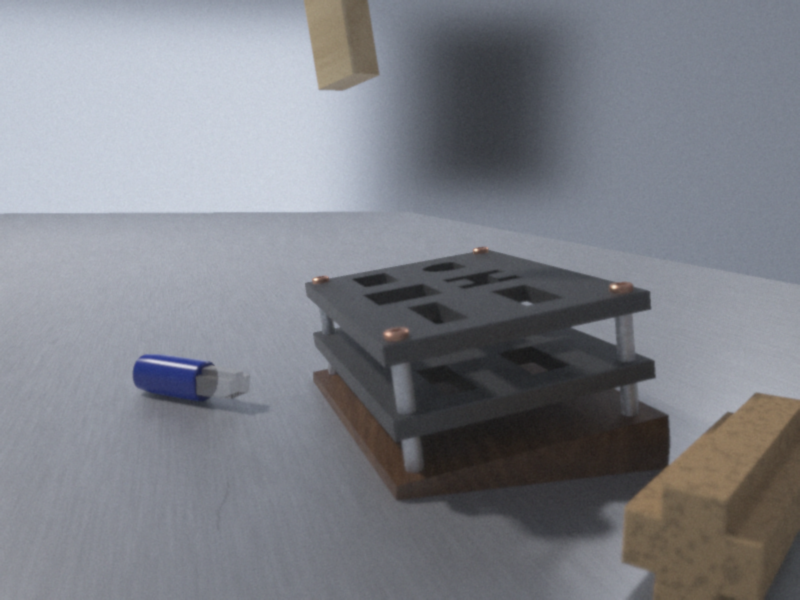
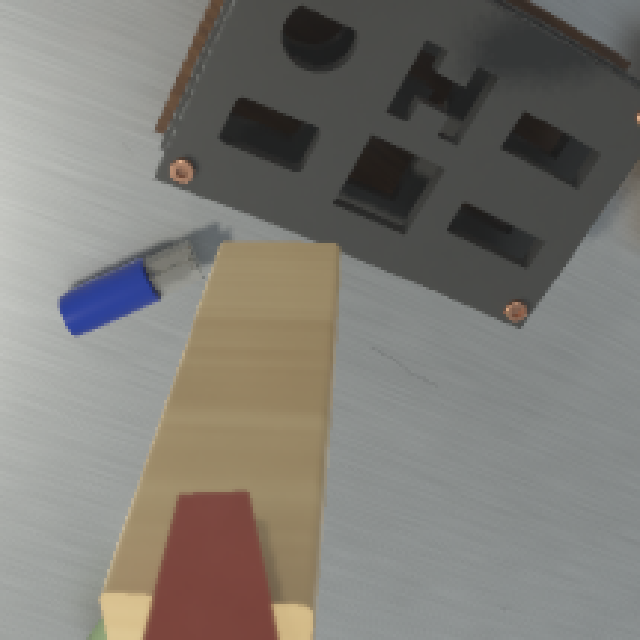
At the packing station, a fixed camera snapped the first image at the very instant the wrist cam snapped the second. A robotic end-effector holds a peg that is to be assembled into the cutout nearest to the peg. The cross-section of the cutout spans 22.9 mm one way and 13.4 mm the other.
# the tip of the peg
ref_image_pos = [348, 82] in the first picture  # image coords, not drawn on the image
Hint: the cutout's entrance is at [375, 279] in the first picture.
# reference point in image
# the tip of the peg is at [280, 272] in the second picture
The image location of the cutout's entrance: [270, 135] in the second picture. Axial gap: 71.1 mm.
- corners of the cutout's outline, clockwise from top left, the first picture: [350, 278], [384, 272], [401, 280], [365, 287]
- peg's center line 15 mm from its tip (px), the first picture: [341, 39]
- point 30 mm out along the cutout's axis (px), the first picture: [363, 199]
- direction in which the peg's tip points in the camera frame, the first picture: [0.16, 0.99, 0.06]
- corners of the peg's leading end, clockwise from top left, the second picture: [219, 240], [340, 243], [339, 304], [222, 300]
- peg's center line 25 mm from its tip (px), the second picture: [267, 340]
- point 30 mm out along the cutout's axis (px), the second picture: [275, 184]
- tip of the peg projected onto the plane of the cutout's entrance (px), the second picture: [267, 130]
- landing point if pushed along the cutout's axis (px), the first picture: [376, 279]
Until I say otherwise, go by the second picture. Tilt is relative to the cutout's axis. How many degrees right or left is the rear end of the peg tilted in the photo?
6.9° left.
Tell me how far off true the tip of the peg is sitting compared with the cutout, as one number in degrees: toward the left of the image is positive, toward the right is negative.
-6.9°
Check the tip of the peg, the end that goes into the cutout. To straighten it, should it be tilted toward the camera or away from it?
Toward the camera
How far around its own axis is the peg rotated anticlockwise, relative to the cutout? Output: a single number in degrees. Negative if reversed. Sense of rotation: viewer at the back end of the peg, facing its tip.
26.4
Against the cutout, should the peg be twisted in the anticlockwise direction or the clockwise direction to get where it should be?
clockwise
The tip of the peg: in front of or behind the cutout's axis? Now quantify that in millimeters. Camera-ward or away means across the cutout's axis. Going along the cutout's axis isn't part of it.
1.2 mm in front
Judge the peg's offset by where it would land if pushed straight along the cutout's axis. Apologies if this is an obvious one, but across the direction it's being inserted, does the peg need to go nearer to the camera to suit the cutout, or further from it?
further
